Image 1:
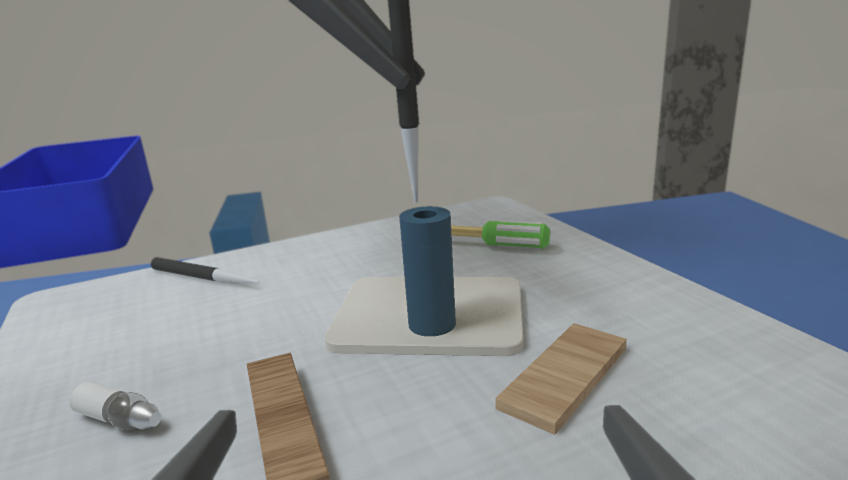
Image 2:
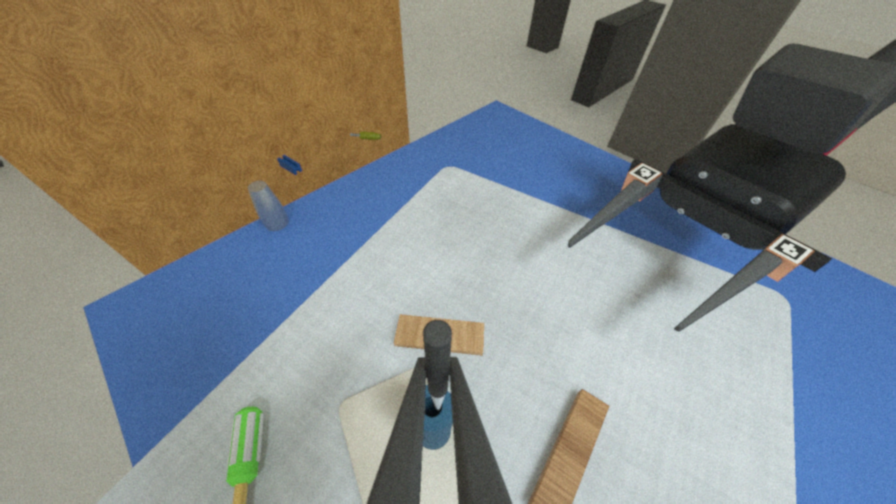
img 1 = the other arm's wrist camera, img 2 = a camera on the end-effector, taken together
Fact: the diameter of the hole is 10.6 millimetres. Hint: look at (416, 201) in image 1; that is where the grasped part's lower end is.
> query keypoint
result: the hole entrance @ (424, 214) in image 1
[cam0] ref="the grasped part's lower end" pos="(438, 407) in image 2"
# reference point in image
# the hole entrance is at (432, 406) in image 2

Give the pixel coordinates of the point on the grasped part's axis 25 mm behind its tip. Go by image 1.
(411, 145)

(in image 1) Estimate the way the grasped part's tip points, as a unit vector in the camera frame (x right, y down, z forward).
[0.08, 0.93, 0.36]

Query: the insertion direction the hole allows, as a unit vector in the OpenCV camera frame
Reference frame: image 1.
[0.06, 0.93, 0.37]

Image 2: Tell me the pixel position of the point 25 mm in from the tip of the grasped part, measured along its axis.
(438, 393)

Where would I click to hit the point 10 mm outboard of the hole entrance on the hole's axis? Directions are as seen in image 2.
(431, 401)

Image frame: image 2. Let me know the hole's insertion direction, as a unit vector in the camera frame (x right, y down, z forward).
[0.00, 0.62, 0.79]

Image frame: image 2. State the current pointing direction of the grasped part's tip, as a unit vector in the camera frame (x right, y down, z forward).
[0.00, 0.60, 0.80]

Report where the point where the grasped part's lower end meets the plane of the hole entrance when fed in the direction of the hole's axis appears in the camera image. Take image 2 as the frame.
(438, 411)

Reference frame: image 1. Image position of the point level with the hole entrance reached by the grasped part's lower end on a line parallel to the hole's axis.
(417, 215)

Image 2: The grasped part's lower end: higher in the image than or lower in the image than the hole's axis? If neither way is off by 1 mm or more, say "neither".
Lower

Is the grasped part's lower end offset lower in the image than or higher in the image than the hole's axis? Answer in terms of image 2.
Lower

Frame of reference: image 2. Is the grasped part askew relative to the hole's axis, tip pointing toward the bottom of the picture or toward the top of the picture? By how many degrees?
Up, 1°

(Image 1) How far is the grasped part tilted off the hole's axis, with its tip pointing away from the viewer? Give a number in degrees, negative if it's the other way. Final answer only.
-1

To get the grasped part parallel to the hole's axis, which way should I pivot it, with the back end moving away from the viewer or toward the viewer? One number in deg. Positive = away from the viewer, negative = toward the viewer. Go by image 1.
-1
